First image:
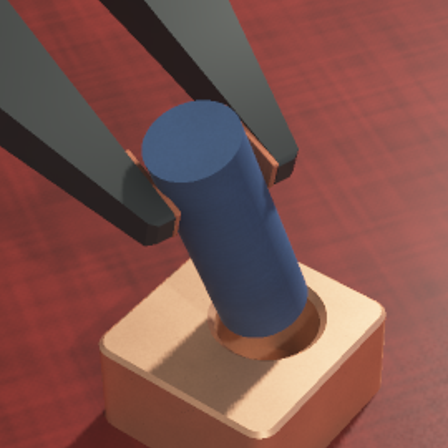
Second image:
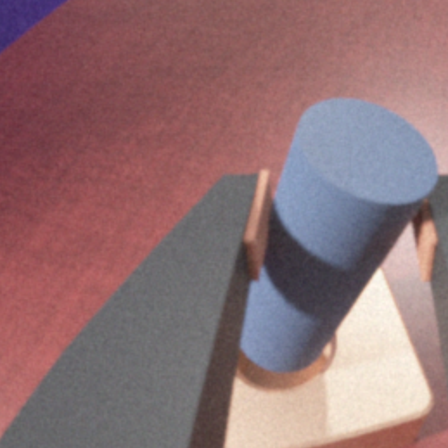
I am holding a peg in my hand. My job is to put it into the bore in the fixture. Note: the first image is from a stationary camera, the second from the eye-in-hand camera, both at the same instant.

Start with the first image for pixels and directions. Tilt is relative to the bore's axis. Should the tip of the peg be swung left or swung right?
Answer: It should be swung left.

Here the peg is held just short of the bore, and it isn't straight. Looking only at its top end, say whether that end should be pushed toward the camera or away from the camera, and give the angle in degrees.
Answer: Away from the camera, 10°

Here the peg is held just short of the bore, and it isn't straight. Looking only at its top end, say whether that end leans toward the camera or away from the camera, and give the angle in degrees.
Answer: Toward the camera, 10°

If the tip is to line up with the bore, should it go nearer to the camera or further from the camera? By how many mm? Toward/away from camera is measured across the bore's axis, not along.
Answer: Further, 0.3 mm

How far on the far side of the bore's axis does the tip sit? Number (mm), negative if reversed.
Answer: -0.3

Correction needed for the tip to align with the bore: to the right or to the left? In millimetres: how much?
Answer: Right, 1.4 mm
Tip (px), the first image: [262, 298]
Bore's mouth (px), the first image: [267, 316]
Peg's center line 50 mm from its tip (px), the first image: [214, 190]
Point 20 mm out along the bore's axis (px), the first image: [267, 265]
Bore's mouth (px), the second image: [279, 340]
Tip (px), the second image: [281, 330]
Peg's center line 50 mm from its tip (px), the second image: [335, 218]
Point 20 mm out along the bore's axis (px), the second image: [272, 304]
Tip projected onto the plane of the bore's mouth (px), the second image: [284, 342]
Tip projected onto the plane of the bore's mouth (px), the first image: [262, 317]

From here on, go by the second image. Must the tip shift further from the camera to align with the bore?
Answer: Yes
